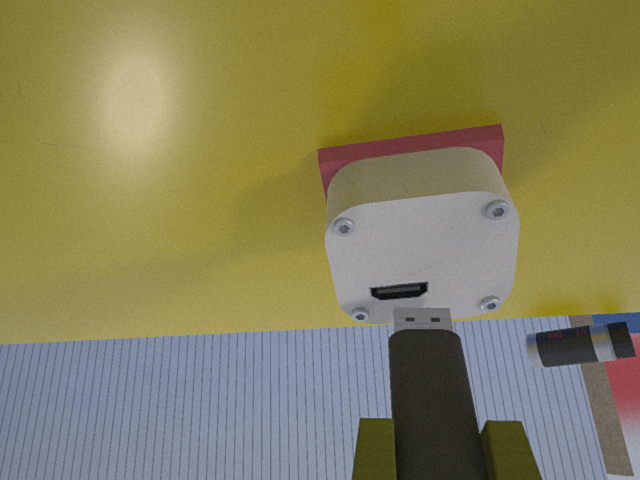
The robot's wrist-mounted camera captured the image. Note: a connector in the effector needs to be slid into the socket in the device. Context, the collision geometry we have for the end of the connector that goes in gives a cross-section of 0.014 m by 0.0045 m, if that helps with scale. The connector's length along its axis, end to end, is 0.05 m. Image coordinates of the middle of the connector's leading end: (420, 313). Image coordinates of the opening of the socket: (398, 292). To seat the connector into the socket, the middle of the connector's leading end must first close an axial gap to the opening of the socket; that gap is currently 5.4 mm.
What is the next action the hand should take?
Twist the connector 6 degrees counterclockwise, as seen from its tail end. Move the connector 4.8 mm left and 2.9 mm closer to the camera. Then guide it straight in.
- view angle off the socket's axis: 46 degrees
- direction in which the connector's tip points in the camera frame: [0.07, -0.62, 0.78]
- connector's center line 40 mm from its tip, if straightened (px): (444, 470)
